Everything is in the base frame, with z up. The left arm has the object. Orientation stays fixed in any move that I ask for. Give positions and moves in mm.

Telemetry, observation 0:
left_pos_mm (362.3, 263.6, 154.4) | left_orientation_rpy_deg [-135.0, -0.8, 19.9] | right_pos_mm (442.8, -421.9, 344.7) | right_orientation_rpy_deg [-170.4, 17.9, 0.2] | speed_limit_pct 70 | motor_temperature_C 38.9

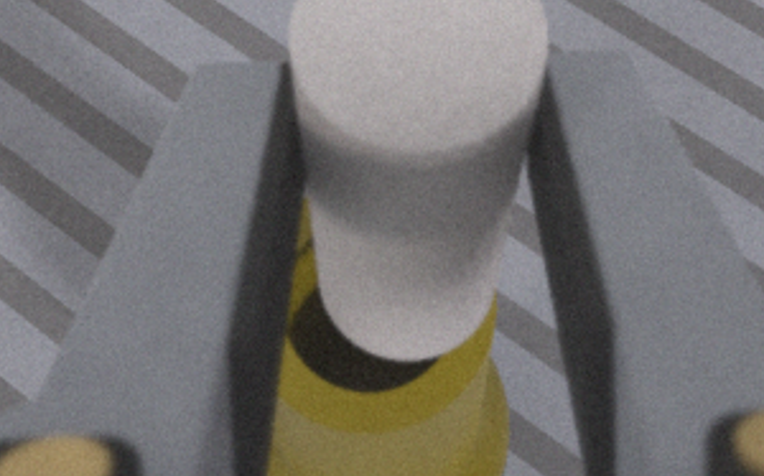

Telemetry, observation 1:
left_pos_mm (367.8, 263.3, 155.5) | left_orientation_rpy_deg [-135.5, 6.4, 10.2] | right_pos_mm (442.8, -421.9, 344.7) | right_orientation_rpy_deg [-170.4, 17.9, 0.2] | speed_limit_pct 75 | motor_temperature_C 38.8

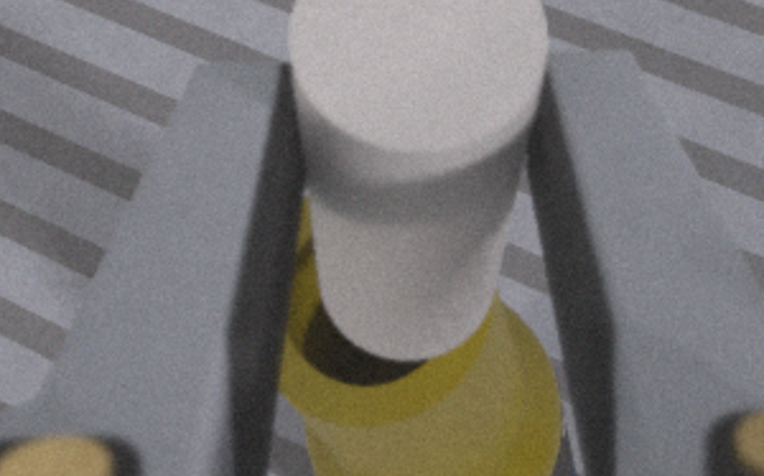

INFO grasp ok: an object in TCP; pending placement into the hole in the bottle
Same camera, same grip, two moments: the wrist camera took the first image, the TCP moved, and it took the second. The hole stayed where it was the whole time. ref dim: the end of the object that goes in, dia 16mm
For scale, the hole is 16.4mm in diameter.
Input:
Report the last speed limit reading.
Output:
75%

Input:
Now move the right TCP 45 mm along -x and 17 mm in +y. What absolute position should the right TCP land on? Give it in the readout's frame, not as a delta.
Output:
(397.8, -404.9, 344.7)
